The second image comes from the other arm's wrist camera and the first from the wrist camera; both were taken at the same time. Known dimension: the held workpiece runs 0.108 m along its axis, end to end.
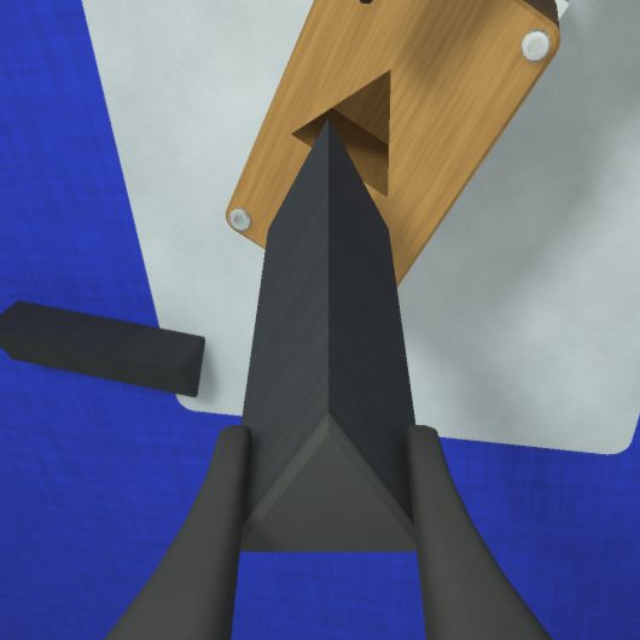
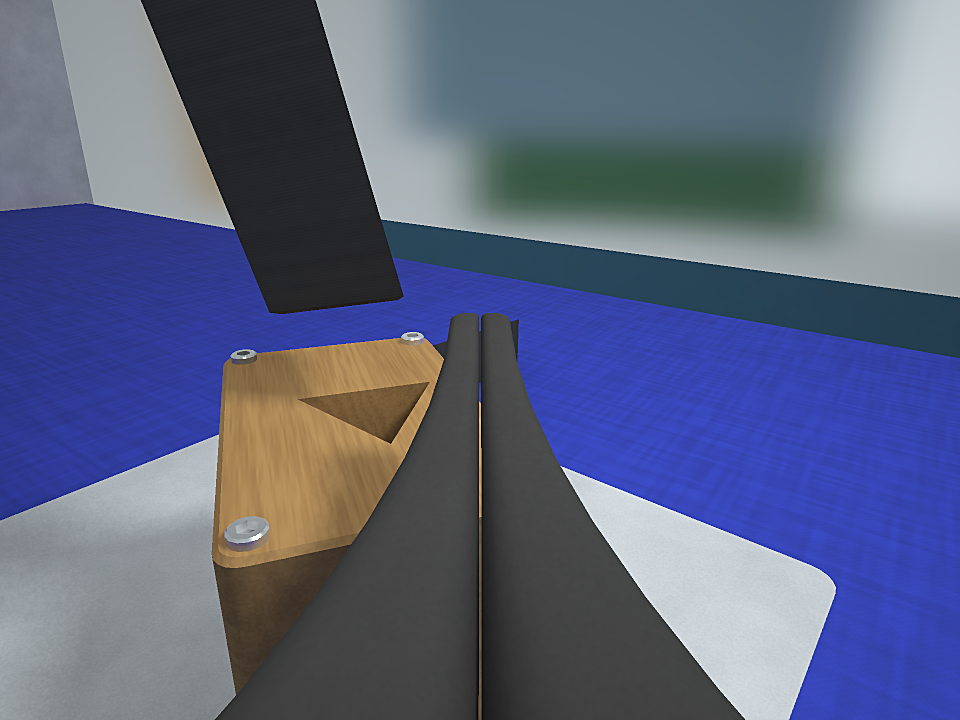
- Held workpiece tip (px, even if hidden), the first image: (328, 192)
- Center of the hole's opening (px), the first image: (355, 136)
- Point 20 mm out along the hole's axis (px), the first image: (339, 156)
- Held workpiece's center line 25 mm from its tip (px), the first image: (328, 239)
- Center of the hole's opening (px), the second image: (373, 406)
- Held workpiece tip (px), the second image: (352, 291)
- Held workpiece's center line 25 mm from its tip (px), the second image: (315, 182)
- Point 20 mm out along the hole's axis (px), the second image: (368, 324)
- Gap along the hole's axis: 26 mm
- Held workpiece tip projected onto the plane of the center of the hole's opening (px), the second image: (358, 395)
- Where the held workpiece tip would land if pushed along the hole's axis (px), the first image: (350, 163)
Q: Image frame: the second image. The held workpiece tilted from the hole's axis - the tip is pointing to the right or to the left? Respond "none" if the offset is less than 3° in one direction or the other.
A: Right
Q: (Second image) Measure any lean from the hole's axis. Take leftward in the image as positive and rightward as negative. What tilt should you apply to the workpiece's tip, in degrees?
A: 14°
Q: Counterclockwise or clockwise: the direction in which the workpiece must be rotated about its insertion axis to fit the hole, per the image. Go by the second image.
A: clockwise
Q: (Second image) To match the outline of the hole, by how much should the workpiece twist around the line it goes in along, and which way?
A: Clockwise, 27°.
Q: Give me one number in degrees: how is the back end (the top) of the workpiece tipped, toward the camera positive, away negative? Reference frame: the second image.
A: +4°
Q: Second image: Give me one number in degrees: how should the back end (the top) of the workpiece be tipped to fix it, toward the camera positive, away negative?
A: -4°
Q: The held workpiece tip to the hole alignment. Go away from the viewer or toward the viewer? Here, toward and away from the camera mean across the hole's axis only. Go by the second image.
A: Toward
